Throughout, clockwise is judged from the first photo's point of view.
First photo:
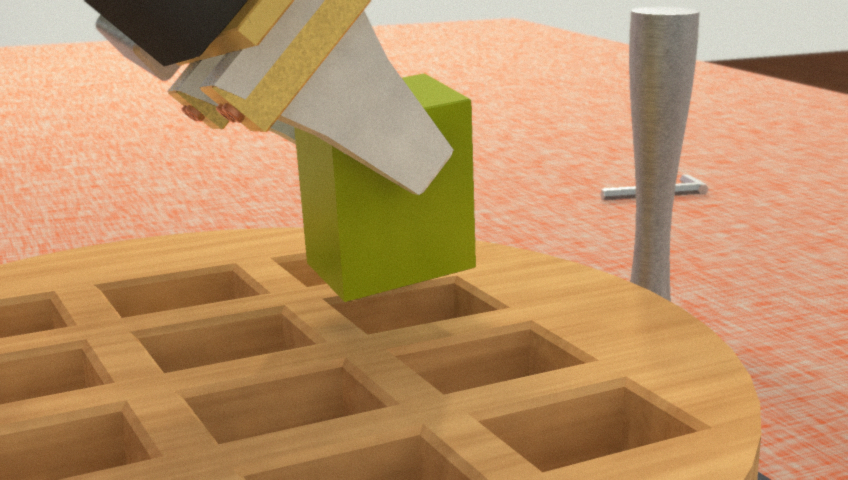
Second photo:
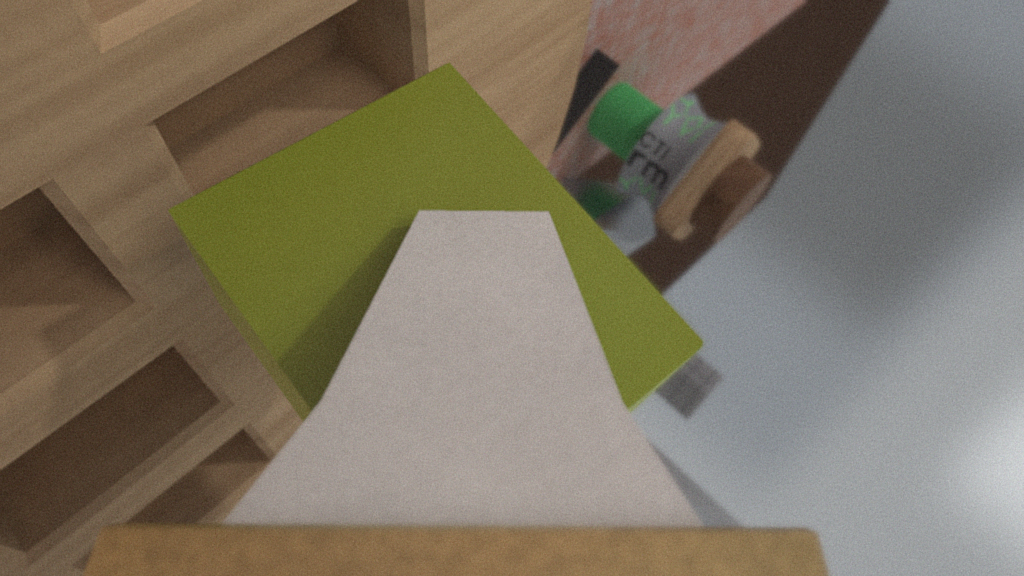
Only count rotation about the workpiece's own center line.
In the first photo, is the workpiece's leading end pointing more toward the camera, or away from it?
Away
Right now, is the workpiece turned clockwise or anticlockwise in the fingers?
Anticlockwise
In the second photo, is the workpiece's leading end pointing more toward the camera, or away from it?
Away
